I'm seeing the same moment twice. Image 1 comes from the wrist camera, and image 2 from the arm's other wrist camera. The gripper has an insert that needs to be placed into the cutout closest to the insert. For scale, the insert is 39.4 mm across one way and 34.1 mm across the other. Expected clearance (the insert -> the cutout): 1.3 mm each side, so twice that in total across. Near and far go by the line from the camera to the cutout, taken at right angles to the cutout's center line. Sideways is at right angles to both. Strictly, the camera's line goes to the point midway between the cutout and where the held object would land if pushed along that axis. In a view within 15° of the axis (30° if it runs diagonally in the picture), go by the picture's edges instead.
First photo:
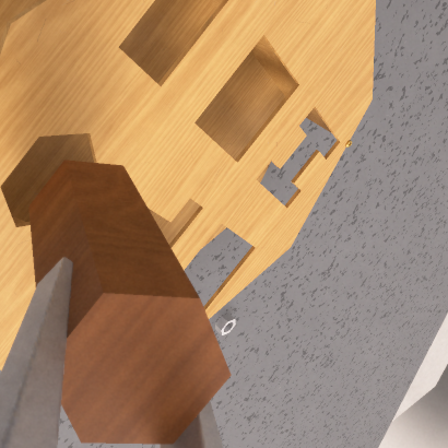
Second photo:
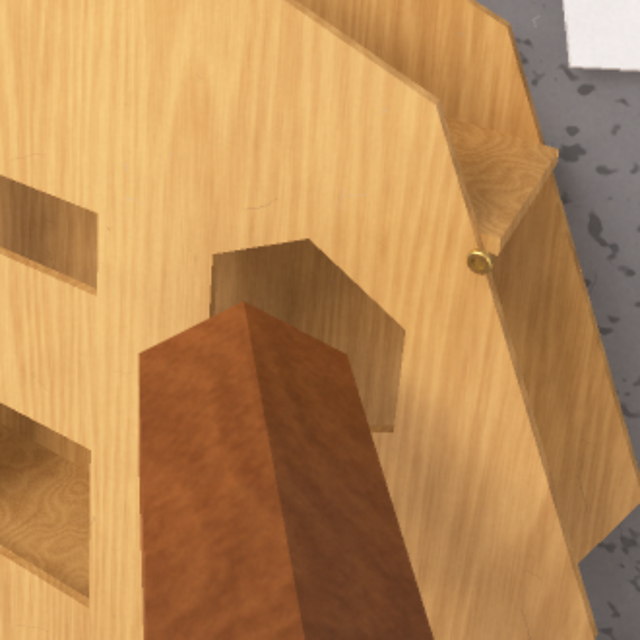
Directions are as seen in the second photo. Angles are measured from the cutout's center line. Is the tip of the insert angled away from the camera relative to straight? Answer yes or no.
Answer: yes
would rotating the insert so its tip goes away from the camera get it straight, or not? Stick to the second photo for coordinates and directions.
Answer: no
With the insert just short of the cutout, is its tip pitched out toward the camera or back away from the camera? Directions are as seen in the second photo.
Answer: Back away from the camera
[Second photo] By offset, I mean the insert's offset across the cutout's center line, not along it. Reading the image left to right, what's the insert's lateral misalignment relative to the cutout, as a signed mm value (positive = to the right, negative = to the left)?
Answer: -0.7 mm
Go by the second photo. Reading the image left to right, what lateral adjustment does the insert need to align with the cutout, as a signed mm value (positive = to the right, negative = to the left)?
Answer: +0.7 mm
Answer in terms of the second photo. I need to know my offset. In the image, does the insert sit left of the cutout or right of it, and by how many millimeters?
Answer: Left of it, 0.7 mm
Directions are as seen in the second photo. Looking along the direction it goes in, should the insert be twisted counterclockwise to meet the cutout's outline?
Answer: No.
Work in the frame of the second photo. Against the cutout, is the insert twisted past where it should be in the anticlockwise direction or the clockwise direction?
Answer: anticlockwise
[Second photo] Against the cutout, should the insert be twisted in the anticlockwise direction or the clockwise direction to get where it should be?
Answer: clockwise
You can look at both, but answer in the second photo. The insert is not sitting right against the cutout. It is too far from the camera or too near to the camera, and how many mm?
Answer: Too far from the camera, by 1.1 mm.
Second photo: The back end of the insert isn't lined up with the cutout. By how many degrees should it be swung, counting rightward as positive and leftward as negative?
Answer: -27°
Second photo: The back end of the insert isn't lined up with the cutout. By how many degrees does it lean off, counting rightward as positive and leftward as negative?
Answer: +27°
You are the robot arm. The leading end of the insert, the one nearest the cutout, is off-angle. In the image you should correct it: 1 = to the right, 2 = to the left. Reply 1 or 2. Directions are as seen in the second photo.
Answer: 1
